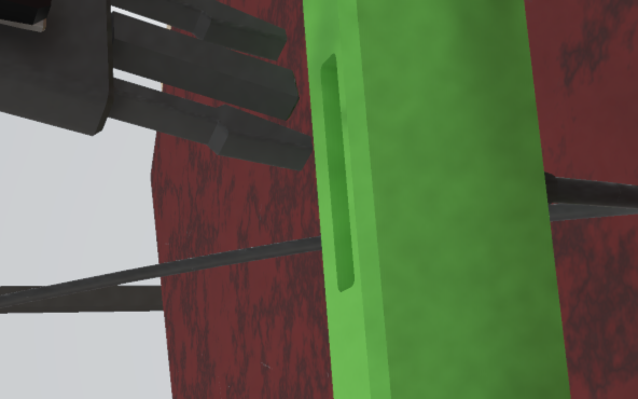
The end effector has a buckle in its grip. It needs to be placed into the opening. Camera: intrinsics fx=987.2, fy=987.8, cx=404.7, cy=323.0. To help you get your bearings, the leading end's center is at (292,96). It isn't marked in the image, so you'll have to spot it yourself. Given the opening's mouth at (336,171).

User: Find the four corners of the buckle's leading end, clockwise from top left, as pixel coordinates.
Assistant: (284,27), (313,149), (300,173), (273,50)

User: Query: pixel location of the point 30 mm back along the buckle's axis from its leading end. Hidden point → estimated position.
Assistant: (98,34)

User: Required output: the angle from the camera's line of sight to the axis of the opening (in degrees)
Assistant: 65.2°

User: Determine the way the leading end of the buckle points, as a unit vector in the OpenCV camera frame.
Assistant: [0.85, 0.18, 0.49]

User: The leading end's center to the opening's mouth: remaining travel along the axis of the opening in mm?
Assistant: 3.5 mm

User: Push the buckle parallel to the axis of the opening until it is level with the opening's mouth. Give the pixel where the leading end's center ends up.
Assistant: (312,98)

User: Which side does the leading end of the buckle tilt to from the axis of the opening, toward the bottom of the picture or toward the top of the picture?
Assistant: Down

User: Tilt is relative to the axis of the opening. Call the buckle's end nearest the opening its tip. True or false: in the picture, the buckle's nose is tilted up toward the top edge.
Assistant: False

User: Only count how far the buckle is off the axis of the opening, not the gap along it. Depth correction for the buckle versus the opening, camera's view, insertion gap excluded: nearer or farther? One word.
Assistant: nearer

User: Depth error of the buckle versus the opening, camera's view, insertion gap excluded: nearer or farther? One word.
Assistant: farther

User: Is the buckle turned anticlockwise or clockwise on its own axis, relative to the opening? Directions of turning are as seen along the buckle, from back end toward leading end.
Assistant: Anticlockwise

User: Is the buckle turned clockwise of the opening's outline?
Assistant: No.

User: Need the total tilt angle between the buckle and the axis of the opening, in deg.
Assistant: 10.2°
